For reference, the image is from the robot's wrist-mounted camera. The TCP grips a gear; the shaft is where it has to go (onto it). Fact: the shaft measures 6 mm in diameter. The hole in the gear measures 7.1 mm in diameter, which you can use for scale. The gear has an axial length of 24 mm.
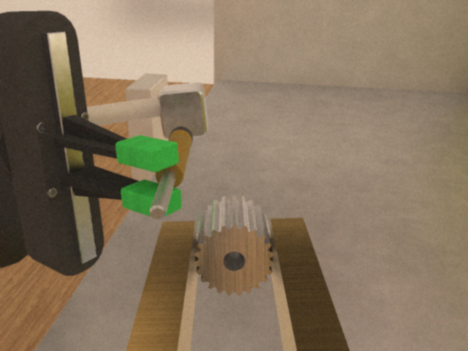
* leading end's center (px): (233, 227)
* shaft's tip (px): (157, 213)
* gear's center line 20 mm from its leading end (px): (234, 255)
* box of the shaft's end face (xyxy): [151, 208, 163, 218]
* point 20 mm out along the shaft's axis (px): (149, 239)
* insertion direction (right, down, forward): [0.00, -0.34, 0.94]
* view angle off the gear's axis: 26°
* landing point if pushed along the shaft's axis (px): (233, 226)
